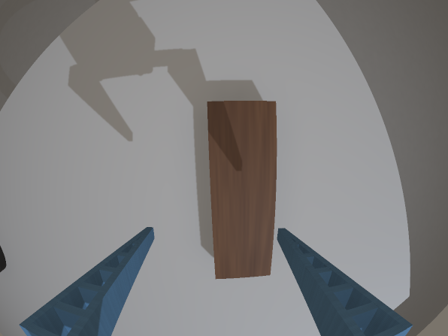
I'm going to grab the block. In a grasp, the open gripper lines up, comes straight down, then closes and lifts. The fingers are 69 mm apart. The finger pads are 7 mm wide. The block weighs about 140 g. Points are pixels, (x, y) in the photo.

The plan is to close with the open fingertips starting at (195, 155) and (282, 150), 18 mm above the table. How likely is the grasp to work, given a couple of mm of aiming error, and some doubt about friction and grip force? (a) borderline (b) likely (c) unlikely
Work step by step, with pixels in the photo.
Way in: clear.
The fingers overlap it by 13 mm from their tips.
Width at the pads: 49 mm
Once gripped, the pads press on it head-on.
Weight: about 140 g
Center of mass: (241, 194), 35 mm horizontally from the middle of where it's gripped
The pads can hold that.
Answer: b
